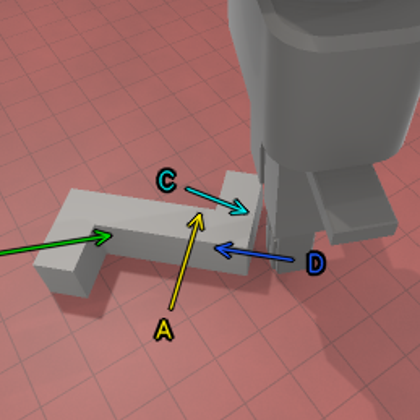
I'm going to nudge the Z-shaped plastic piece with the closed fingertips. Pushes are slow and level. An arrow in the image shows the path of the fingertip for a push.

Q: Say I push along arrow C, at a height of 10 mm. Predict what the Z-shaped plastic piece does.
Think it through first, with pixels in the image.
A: The push goes from (187, 188) to (245, 211).
In the image, it goes mostly right.
The center of mass is at (159, 232).
The push's line passes above the center of mass.
Pushing right, above the center of mass, turns it clockwise.
Answer: It slides, and turns clockwise by about 15° (seen from above).
